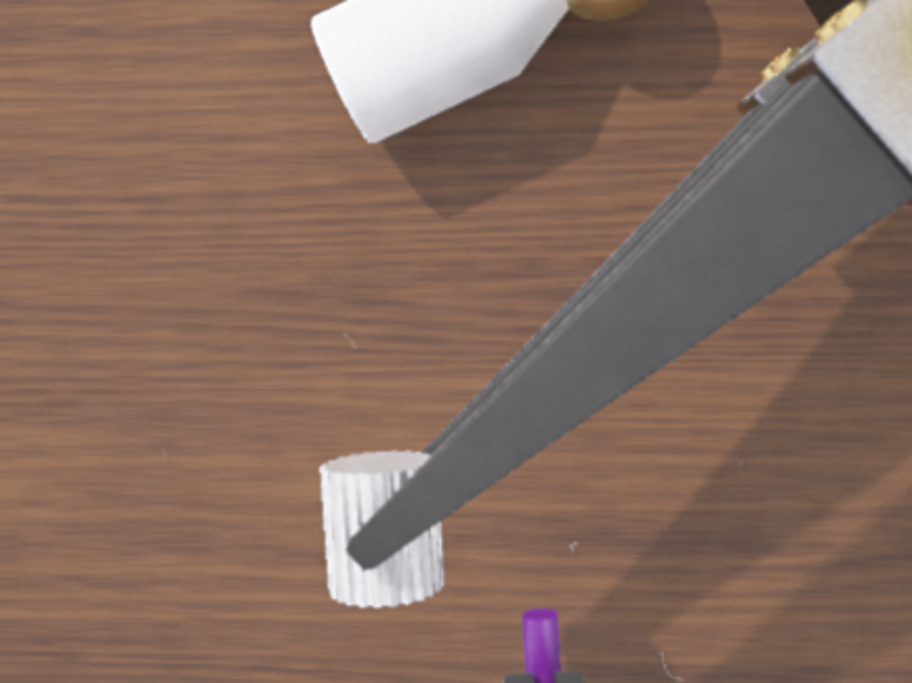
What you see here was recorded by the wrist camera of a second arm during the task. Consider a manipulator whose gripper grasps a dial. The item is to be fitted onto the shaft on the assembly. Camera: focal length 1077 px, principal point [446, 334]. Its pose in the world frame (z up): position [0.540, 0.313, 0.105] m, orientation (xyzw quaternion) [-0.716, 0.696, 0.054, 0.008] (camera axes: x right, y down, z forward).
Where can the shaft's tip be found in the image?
[539, 614]
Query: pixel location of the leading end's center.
[387, 587]
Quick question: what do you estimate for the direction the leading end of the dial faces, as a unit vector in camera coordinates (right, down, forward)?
[0.06, 0.99, 0.08]
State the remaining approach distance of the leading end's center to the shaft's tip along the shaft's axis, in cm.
0.23 cm
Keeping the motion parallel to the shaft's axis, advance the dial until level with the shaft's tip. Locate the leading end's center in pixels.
[387, 601]
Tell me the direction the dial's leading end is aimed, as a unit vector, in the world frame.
[-1.00, -0.09, -0.02]
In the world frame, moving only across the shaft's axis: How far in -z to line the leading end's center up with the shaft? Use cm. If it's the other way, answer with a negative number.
-0.88
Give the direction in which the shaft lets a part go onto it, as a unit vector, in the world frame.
[-1.00, -0.09, -0.02]
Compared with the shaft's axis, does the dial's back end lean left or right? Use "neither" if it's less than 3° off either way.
neither
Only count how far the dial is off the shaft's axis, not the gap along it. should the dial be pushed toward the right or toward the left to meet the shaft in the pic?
toward the right
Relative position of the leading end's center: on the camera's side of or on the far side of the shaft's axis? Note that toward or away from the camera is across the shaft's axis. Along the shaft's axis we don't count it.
far side
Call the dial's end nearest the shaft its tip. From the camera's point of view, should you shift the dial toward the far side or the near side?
The near side
